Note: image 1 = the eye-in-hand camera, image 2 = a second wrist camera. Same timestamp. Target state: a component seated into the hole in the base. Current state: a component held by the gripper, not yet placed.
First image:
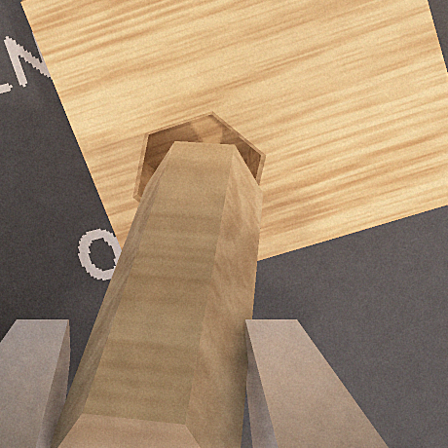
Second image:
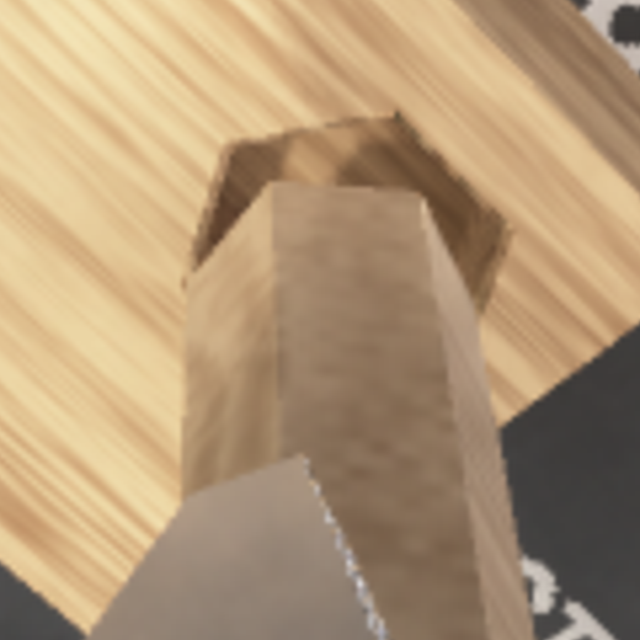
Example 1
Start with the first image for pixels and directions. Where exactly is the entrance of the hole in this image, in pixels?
(198, 176)
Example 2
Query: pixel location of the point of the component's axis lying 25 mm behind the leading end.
(183, 277)
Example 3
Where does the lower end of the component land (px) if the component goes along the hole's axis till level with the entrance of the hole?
(203, 175)
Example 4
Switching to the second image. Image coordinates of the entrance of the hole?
(345, 260)
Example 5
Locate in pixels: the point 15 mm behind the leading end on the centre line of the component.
(342, 434)
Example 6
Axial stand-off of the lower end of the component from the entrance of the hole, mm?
5.8 mm
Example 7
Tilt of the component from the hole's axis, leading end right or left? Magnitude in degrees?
6° left
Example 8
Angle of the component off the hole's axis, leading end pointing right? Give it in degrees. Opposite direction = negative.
-6
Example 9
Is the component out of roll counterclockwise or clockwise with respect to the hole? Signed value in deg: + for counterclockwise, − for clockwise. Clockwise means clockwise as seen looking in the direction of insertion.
-20
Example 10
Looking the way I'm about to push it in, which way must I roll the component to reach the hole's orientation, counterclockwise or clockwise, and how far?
Counterclockwise, 20°.
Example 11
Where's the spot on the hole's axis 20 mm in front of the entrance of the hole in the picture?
(326, 420)
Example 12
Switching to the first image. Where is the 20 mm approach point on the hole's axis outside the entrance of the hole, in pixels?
(199, 232)
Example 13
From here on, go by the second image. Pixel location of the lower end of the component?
(331, 293)
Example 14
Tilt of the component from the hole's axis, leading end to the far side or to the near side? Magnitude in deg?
4° to the near side
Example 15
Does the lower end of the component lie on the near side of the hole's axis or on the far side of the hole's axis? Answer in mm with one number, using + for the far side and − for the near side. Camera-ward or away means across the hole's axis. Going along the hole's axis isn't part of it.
-0.6
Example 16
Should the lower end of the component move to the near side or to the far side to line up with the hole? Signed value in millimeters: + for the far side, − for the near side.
+0.6
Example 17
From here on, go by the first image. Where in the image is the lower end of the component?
(204, 189)
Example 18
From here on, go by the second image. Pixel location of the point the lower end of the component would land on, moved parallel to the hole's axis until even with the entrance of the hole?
(336, 252)
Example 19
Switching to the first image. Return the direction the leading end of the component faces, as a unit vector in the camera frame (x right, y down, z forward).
[0.16, -0.34, 0.93]
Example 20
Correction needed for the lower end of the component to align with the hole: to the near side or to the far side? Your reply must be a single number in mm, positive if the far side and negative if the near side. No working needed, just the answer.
+0.2
